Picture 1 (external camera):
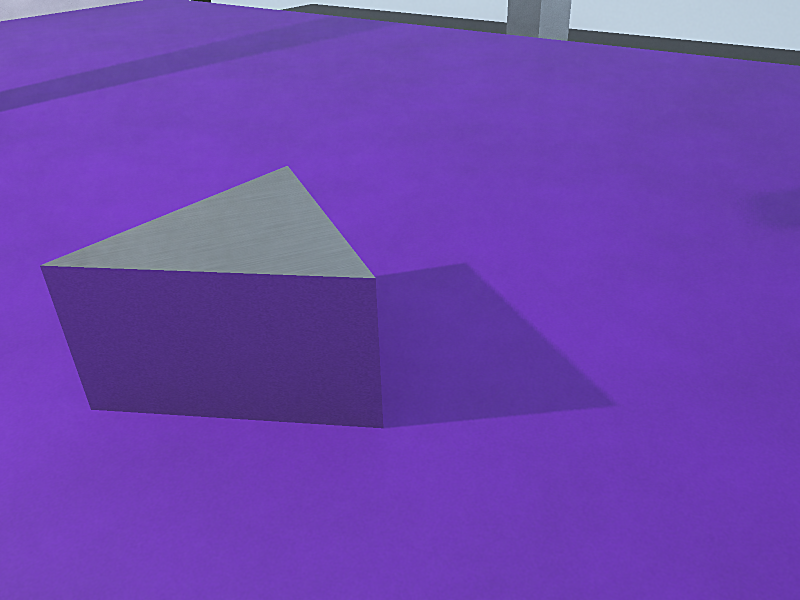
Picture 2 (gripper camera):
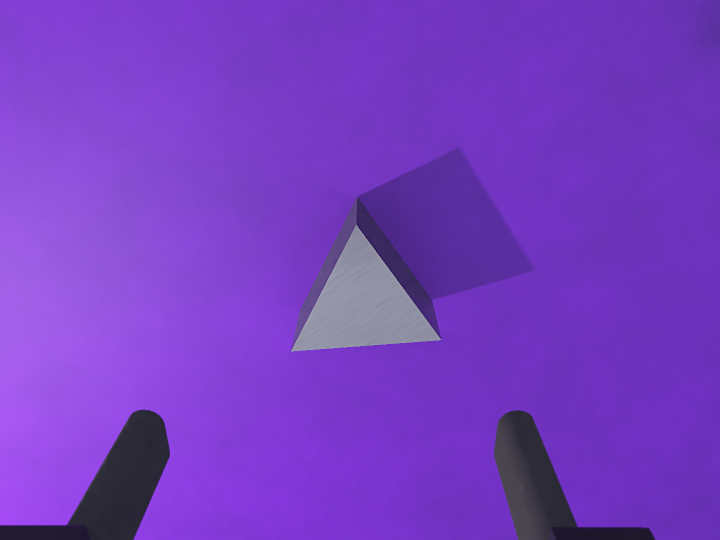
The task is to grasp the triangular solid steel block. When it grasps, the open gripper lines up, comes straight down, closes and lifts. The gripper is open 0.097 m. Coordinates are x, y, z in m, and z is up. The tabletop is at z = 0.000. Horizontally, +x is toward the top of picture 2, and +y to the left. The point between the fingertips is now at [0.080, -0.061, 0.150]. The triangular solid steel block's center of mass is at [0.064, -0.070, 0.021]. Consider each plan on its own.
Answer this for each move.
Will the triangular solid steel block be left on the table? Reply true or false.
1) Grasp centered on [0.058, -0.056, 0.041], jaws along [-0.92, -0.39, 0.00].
true
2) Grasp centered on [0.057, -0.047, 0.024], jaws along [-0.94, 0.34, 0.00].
true
